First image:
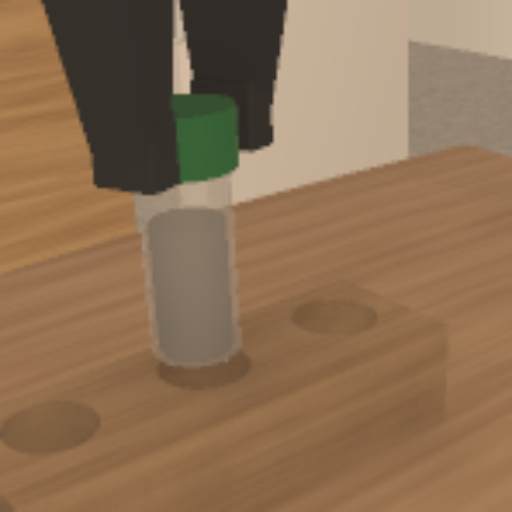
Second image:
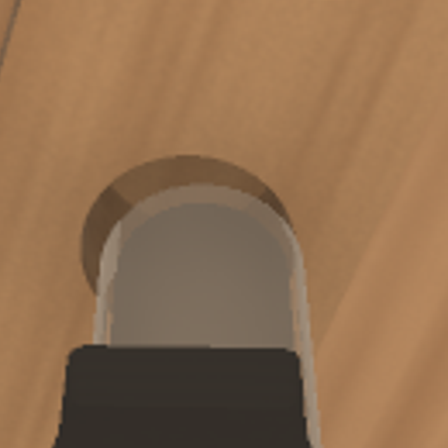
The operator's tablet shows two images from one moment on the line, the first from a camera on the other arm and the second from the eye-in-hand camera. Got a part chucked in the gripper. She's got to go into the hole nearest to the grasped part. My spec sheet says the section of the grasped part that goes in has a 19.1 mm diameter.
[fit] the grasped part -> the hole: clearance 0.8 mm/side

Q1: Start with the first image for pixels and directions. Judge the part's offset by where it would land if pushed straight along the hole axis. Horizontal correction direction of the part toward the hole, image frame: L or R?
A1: R
